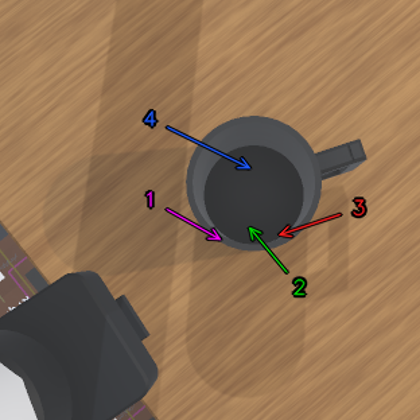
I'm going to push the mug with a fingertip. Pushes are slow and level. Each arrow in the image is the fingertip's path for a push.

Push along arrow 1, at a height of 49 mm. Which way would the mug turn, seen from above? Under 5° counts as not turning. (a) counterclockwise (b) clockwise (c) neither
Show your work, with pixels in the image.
The push goes from [166, 209] to [219, 239].
In the image, it goes mostly right.
The center of mass is at [264, 187].
The push's line passes below the center of mass.
Pushing right, below the center of mass, turns it counterclockwise.
Answer: a
